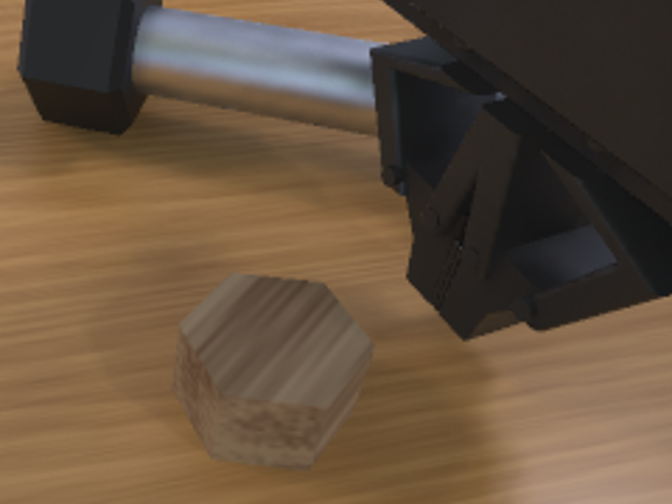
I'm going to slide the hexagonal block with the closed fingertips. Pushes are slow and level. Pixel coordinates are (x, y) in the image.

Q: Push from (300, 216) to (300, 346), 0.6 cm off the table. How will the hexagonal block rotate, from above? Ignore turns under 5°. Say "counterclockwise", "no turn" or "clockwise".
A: clockwise
